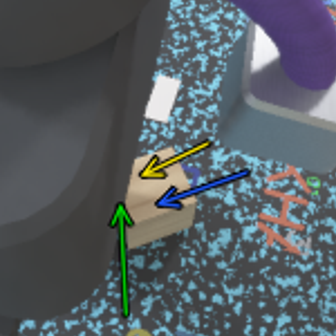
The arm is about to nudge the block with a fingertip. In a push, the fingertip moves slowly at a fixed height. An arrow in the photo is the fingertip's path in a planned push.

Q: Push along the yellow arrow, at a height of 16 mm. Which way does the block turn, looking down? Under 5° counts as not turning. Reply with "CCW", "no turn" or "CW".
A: CCW
